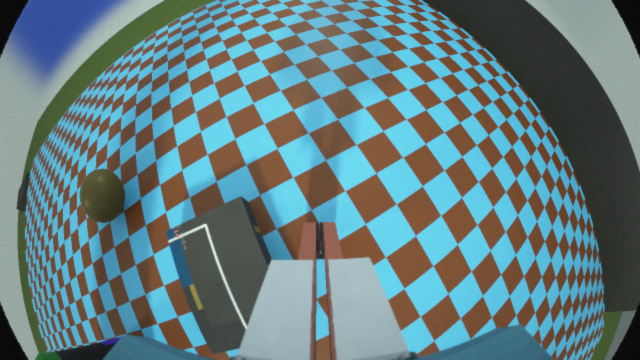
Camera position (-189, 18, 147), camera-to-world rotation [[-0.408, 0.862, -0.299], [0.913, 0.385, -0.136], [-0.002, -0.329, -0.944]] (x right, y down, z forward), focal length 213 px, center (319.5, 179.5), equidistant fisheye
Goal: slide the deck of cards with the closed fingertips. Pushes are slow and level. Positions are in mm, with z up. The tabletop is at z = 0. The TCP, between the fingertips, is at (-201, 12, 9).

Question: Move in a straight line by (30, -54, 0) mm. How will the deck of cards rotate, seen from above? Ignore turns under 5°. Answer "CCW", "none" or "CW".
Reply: CCW

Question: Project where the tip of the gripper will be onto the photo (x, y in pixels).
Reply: (229, 235)

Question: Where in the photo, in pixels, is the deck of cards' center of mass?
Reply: (227, 279)

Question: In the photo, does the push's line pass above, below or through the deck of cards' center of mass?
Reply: Above it

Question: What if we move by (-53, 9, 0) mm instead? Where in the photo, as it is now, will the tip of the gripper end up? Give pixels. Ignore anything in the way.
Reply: (360, 166)
